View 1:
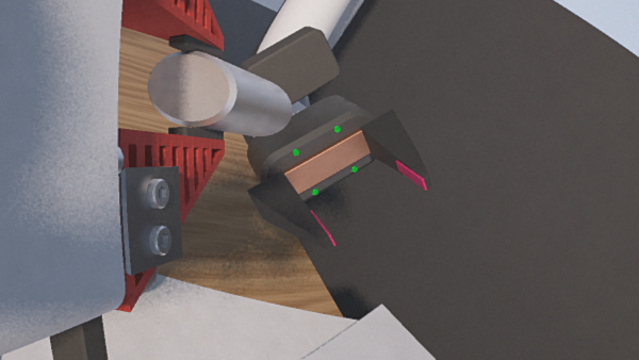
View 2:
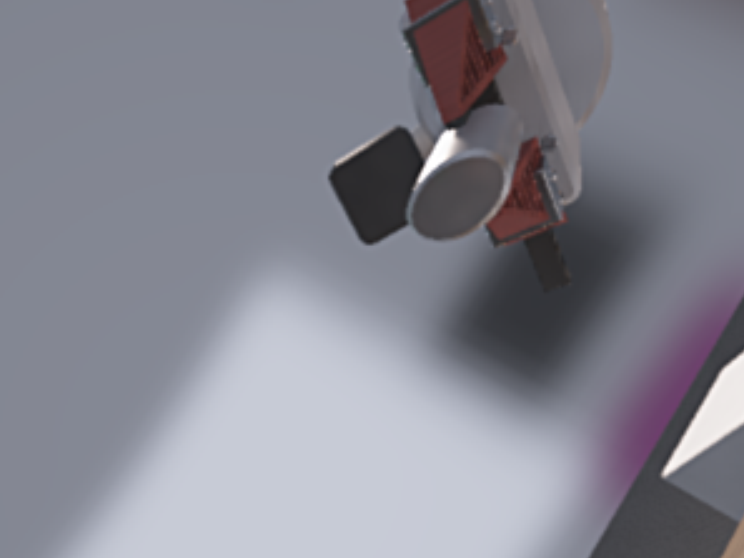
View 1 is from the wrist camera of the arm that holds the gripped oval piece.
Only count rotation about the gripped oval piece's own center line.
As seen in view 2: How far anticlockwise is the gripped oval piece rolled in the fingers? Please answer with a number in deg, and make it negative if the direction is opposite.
16
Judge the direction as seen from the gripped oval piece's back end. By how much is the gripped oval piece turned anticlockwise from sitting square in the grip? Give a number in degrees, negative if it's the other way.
-16
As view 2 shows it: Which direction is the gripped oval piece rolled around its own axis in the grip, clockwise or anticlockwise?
anticlockwise
